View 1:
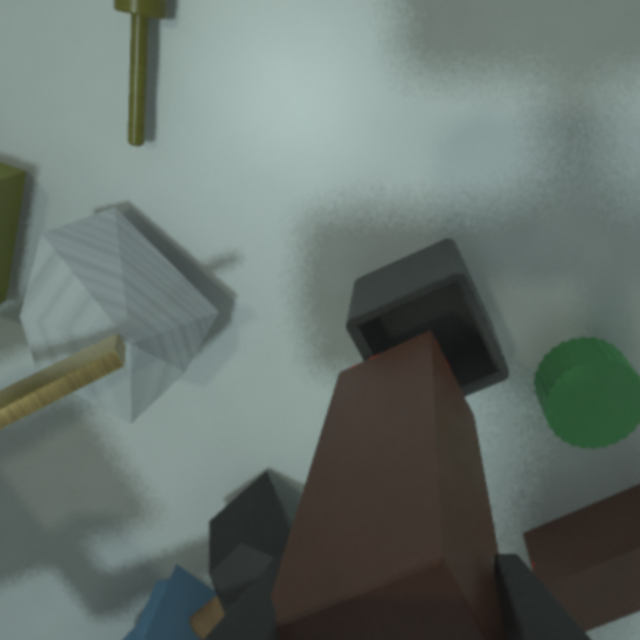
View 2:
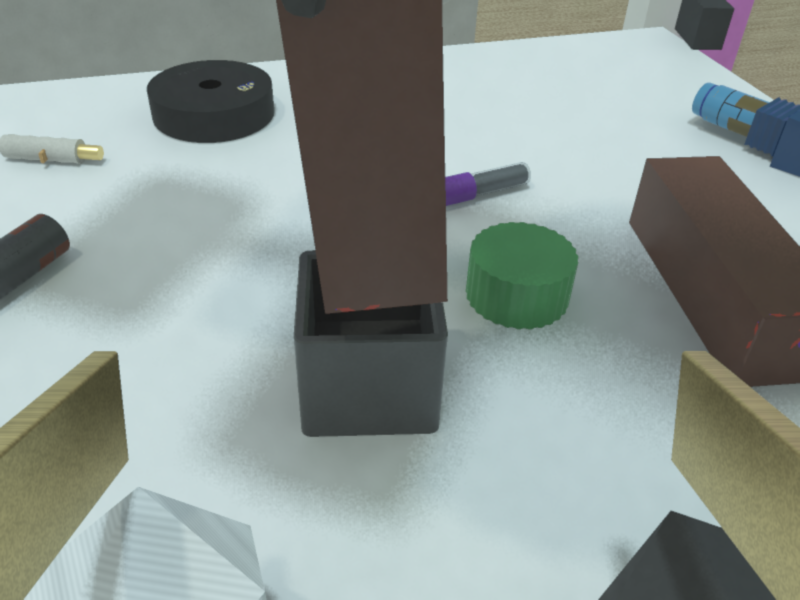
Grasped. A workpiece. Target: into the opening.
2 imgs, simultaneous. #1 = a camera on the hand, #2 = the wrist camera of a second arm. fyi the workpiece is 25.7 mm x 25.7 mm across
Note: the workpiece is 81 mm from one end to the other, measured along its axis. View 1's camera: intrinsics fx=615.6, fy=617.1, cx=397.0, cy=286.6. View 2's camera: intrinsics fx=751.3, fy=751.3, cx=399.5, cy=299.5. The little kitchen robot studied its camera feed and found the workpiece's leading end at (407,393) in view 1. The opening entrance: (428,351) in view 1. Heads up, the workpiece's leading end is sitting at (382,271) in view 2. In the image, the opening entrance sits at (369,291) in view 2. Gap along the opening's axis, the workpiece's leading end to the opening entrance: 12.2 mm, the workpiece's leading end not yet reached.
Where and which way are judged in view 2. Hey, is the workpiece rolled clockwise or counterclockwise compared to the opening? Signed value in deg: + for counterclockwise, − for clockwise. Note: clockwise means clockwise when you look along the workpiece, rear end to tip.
2
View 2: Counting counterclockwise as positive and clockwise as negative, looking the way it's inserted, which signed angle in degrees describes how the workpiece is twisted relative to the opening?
2°
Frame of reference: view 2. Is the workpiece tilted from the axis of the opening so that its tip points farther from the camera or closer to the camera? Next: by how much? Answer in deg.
0 deg
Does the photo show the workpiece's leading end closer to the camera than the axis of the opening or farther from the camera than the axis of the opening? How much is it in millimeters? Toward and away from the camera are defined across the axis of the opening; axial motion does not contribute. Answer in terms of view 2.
Closer, 7.9 mm
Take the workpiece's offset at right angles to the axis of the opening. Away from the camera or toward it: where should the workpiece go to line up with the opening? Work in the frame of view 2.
Away from it
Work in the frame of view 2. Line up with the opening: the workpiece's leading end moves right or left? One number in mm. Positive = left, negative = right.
3.0
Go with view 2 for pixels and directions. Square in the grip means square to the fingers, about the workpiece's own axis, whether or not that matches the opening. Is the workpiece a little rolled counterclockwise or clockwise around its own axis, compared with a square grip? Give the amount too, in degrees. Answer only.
Counterclockwise, 27 deg
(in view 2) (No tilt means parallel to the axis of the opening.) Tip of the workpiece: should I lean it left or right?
Left.
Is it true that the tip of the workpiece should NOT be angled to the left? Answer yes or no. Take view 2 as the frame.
no
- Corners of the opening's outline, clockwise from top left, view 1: (357,327), (456,284), (498,373), (403,412)
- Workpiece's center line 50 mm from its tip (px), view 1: (401,517)
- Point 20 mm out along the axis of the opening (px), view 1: (432,388)
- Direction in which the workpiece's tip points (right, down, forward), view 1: [0.03, -0.28, 0.96]
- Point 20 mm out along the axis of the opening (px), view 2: (369,222)
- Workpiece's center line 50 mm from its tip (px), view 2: (363,52)
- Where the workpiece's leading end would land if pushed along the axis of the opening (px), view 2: (382,313)
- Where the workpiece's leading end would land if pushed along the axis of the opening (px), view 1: (406,370)
